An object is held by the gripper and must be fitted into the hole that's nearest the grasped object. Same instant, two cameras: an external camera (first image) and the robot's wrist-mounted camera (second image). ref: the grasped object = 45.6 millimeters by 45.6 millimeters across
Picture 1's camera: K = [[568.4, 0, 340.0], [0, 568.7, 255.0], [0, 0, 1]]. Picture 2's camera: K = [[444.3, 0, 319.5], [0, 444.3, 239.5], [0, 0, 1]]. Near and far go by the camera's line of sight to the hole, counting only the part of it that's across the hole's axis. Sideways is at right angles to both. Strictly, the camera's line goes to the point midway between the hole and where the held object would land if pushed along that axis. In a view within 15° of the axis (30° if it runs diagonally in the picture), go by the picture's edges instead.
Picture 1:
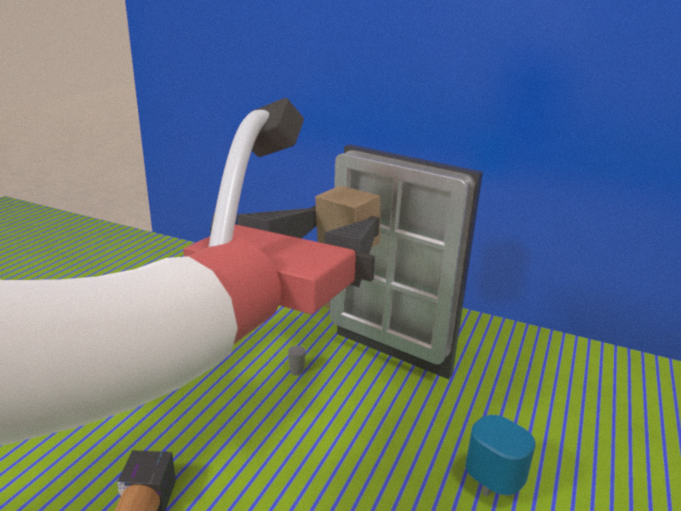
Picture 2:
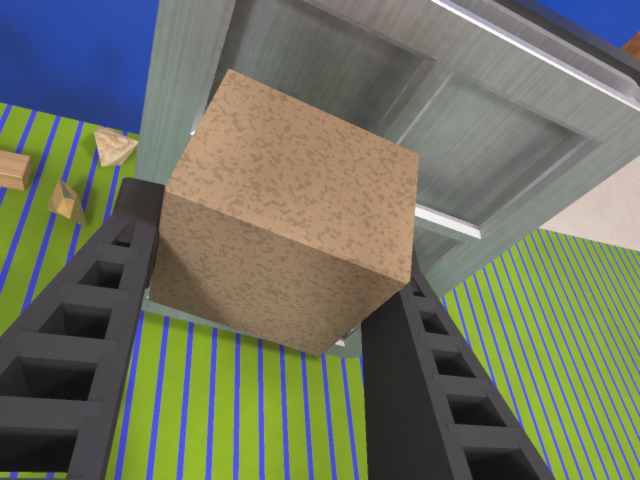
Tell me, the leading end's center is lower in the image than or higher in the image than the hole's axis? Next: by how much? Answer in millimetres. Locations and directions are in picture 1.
Lower, 9 mm
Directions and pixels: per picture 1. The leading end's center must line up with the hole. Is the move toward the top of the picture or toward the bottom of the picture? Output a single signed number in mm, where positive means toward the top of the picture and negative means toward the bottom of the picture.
+9
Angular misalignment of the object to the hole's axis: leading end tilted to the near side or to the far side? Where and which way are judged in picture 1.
Near side
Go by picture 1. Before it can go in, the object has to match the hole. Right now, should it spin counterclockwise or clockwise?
clockwise
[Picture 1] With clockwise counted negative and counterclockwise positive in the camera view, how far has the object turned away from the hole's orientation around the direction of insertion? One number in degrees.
+2°
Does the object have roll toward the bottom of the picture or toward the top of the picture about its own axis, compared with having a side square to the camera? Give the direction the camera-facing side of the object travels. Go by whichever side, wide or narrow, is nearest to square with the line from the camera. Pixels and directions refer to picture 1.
Down
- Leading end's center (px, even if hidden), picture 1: (360, 213)
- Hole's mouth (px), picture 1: (368, 198)
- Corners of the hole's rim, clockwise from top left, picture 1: (348, 169), (392, 179), (388, 227), (346, 216)
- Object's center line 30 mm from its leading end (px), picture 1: (339, 224)
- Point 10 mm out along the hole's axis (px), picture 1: (363, 201)
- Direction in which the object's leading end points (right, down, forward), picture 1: [0.64, -0.36, 0.68]
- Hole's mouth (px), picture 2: (302, 101)
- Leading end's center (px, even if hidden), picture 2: (295, 176)
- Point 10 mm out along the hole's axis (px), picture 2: (298, 124)
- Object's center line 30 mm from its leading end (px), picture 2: (266, 272)
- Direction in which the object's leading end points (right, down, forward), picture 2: [0.18, -0.79, 0.59]
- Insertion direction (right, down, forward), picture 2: [0.06, -0.80, 0.60]
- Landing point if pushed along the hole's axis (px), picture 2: (302, 128)
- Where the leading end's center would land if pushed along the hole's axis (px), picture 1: (371, 208)
